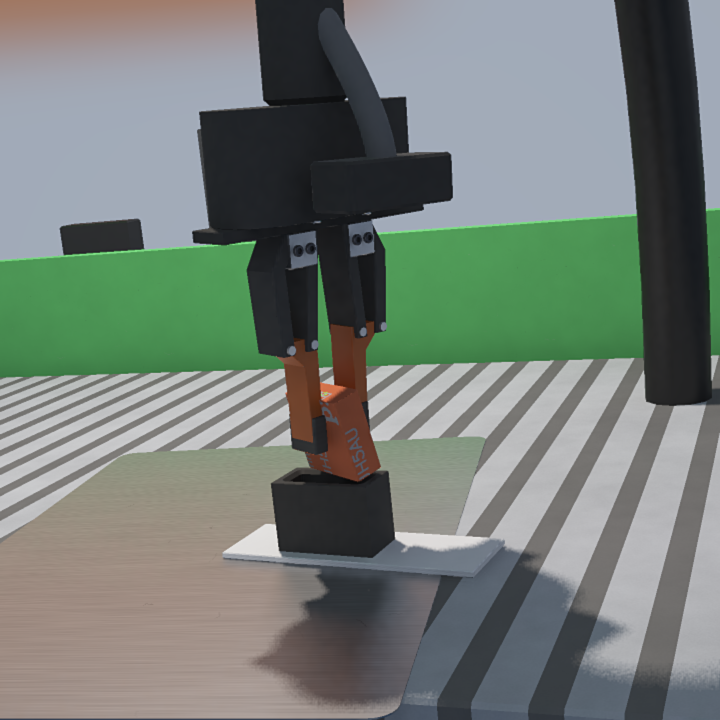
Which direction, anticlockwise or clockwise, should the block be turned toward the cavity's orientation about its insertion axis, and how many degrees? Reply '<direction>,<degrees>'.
anticlockwise,26

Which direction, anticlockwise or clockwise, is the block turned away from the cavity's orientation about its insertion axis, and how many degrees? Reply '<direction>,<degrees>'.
clockwise,26

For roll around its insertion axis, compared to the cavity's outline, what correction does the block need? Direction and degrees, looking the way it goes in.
Counterclockwise 26°

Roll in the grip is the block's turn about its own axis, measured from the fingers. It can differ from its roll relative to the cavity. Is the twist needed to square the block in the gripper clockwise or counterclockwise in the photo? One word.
counterclockwise

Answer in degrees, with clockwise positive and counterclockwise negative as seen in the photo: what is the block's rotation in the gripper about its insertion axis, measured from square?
+6°

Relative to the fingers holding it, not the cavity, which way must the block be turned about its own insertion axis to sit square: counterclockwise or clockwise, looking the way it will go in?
Counterclockwise

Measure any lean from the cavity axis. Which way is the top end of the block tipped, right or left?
It's tipped left.

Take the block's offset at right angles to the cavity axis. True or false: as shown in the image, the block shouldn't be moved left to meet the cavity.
False

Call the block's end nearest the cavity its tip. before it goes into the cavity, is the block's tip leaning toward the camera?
no

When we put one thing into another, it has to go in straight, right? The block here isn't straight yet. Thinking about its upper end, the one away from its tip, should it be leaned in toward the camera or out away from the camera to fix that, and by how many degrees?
Out away from the camera, 9 degrees.
